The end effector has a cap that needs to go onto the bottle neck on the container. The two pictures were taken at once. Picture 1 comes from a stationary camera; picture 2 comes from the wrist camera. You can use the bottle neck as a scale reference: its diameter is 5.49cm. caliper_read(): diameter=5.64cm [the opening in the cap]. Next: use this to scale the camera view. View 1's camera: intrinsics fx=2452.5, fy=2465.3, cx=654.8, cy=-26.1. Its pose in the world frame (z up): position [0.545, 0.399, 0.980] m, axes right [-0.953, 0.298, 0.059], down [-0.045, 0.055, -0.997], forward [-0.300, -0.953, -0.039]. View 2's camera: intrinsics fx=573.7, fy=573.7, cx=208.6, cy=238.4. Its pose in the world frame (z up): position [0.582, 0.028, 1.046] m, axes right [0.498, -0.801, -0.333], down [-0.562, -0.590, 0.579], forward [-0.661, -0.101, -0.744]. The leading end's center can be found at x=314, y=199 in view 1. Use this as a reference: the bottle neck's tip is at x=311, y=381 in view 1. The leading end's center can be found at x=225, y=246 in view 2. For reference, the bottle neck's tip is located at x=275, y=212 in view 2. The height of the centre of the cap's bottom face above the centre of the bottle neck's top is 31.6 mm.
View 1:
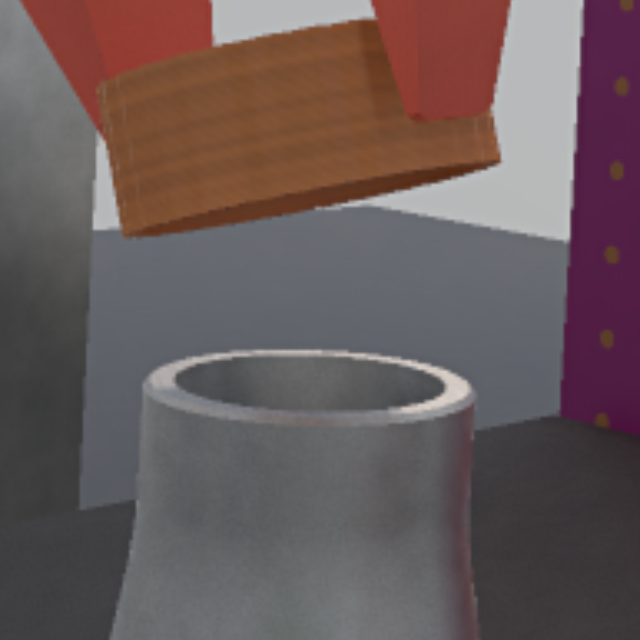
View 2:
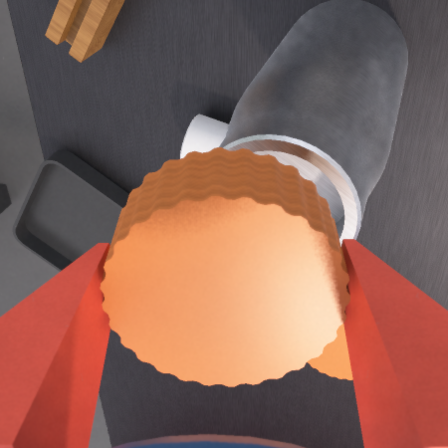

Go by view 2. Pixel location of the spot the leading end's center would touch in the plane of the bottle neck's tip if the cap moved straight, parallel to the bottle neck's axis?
x=256, y=189
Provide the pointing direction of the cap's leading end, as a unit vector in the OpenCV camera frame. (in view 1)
[0.20, 0.97, -0.12]
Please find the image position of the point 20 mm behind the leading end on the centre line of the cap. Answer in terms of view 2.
x=224, y=292
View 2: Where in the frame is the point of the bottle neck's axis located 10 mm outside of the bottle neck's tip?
x=267, y=229
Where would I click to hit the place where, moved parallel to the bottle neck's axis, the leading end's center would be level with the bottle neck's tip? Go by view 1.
x=303, y=394
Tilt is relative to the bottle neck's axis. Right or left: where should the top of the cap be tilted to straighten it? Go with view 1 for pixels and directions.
right
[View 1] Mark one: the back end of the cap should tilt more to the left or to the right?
right
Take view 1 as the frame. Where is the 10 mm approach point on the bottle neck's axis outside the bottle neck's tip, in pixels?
x=314, y=321
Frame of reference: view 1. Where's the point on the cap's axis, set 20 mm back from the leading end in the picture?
x=291, y=78
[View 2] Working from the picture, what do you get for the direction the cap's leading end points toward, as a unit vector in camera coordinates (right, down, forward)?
[0.04, -0.57, 0.82]
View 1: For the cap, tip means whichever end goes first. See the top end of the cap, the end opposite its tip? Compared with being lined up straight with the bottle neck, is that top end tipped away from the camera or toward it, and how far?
Away from the camera, 11 degrees.
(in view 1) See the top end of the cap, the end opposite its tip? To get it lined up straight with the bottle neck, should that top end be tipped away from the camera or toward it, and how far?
Toward the camera, 11 degrees.
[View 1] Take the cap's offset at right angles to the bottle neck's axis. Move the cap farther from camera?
Yes
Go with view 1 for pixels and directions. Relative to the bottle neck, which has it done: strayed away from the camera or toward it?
toward
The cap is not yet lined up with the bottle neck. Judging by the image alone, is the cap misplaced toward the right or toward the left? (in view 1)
Toward the left
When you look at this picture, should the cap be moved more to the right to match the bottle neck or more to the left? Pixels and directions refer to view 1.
right
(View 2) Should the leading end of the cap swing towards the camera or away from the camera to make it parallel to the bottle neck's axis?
Towards
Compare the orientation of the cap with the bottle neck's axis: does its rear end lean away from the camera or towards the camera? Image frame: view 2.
Towards
